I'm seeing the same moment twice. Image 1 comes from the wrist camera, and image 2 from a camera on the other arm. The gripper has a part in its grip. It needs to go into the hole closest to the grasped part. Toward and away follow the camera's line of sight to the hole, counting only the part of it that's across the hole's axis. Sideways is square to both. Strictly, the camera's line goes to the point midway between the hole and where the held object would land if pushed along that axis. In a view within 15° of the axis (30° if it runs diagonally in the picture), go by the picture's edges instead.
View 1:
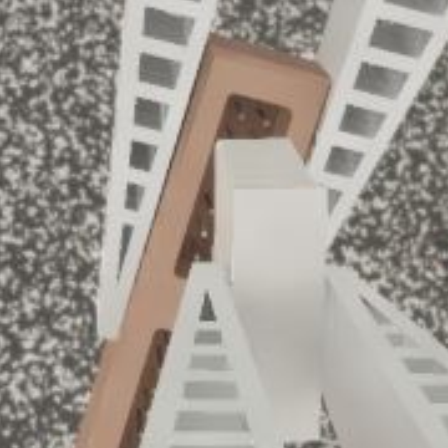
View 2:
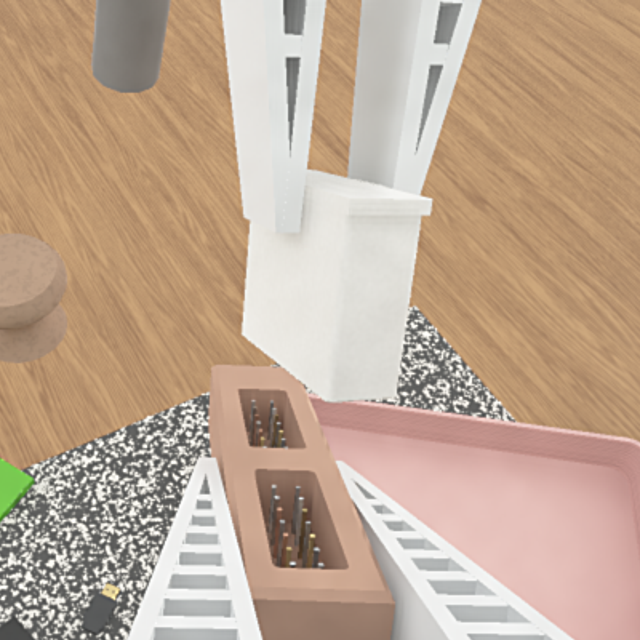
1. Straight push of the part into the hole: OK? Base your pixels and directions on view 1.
Not yet. Twist the part 16 degrees clockwise, as seen from its rear end. Then push it straight in.

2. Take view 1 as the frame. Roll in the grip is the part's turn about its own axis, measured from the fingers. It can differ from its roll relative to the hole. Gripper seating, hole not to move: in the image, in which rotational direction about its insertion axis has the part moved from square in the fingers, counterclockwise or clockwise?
Counterclockwise

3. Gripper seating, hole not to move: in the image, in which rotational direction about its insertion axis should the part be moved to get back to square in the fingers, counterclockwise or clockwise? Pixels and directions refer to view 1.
Clockwise

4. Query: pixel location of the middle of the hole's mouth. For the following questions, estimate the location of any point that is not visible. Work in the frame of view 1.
[232, 194]

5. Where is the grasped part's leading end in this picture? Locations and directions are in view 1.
[251, 246]

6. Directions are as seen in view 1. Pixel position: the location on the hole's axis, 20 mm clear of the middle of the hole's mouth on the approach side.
[247, 234]

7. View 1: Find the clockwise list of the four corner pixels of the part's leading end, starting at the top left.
[215, 139], [292, 137], [286, 349], [213, 350]

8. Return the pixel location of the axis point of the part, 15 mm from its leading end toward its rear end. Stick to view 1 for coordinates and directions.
[265, 284]

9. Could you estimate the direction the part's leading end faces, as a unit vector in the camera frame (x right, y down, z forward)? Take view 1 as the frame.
[-0.03, -0.26, 0.96]

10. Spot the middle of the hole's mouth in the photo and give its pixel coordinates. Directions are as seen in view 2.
[296, 513]

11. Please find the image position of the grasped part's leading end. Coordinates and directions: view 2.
[311, 363]

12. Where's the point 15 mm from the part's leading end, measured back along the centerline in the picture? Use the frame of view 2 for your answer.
[321, 265]

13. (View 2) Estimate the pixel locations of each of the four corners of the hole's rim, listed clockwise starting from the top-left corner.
[253, 468], [314, 470], [350, 570], [273, 567]

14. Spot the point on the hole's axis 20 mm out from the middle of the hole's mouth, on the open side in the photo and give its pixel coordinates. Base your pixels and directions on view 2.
[307, 398]

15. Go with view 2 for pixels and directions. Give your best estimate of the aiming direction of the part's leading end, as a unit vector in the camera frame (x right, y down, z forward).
[-0.05, 0.94, 0.34]

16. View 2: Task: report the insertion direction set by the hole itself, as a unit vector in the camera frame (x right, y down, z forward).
[-0.04, 0.94, 0.34]

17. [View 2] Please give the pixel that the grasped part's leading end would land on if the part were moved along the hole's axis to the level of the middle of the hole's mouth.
[296, 513]

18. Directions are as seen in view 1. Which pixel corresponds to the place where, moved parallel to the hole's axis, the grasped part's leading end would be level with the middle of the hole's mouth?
[232, 193]

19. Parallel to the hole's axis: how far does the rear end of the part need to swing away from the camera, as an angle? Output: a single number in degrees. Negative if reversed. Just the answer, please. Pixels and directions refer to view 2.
0

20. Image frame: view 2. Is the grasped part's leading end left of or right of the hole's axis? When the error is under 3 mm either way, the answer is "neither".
neither
